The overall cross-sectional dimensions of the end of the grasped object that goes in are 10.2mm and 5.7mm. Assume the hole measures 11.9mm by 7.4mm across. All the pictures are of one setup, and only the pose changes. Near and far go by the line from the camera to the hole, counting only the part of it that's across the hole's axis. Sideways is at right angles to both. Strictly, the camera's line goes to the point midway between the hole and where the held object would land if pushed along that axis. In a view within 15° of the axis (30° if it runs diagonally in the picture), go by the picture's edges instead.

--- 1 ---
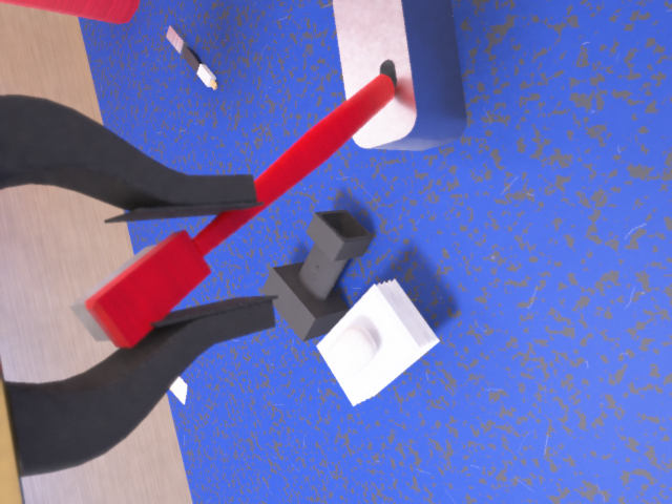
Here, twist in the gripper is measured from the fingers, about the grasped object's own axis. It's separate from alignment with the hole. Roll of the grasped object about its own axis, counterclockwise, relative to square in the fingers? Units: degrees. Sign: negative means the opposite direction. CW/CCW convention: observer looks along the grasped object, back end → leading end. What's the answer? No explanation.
2

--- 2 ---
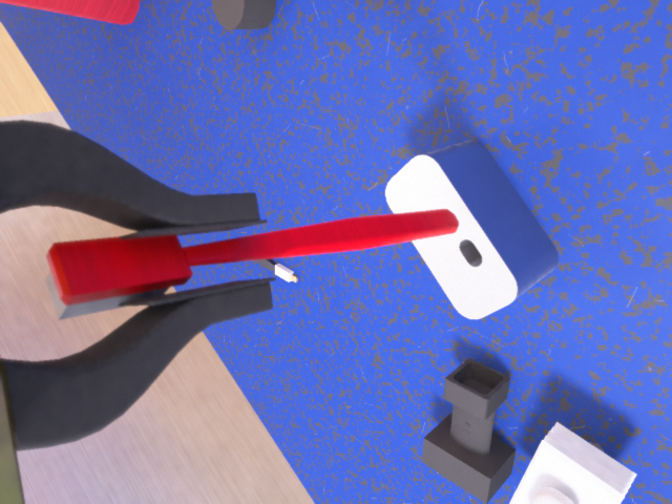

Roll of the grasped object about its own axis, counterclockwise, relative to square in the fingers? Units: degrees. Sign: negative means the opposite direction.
25

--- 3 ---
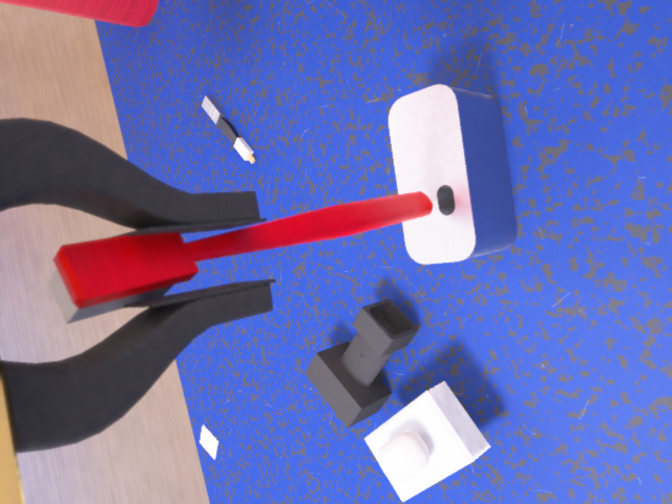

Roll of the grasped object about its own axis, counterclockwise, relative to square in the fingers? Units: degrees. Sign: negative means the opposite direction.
25

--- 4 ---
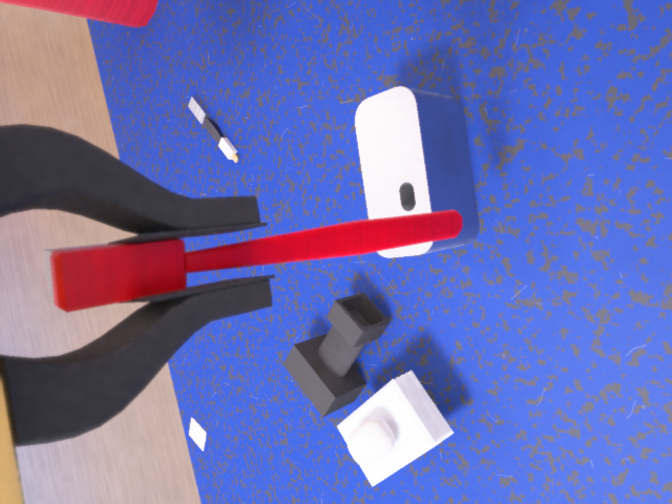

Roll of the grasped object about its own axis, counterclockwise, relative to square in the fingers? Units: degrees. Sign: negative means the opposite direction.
-12

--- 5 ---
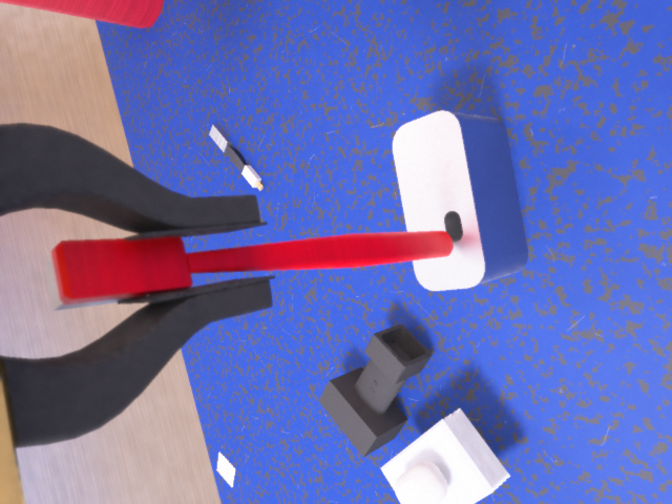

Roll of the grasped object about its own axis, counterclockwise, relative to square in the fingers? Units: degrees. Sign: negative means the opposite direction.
13

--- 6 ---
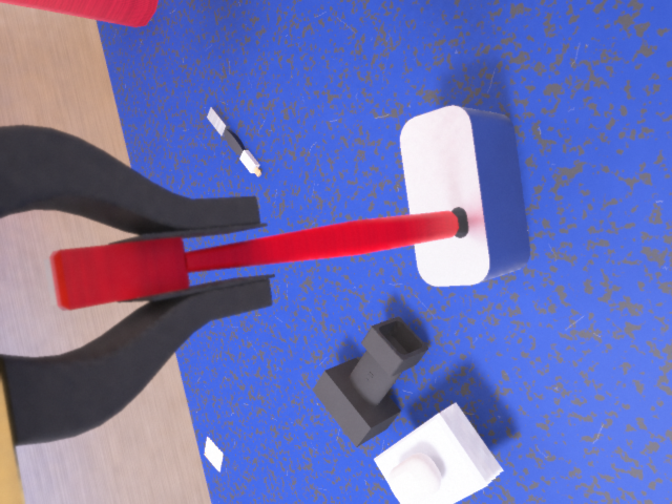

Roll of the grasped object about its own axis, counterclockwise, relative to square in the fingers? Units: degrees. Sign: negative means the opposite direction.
0

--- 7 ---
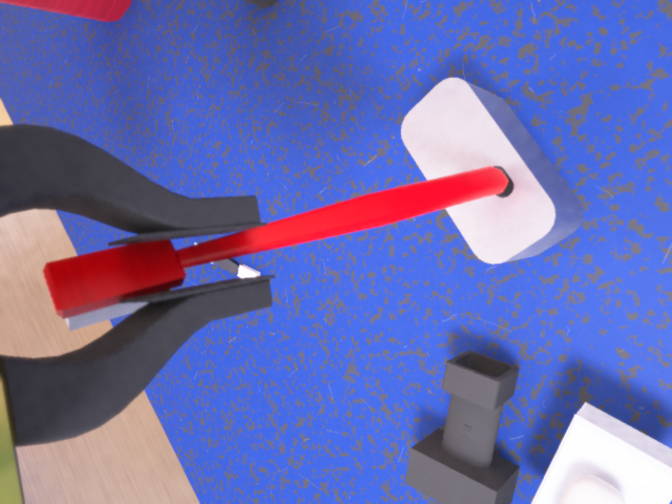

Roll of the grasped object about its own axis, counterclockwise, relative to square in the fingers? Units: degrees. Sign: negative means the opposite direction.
29

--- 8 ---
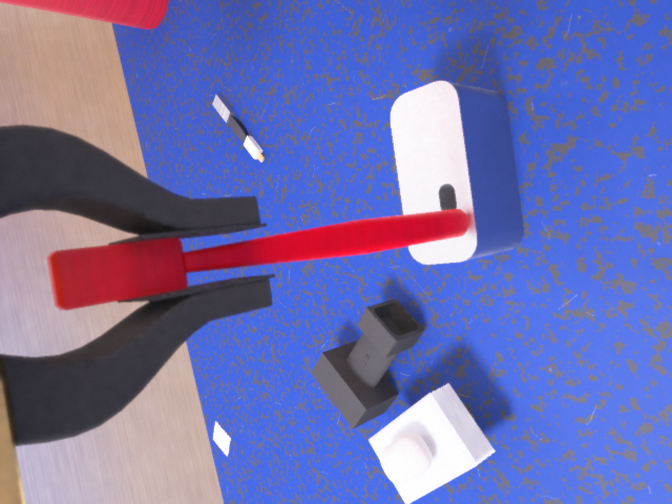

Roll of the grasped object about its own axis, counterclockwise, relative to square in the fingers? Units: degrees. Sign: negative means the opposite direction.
0
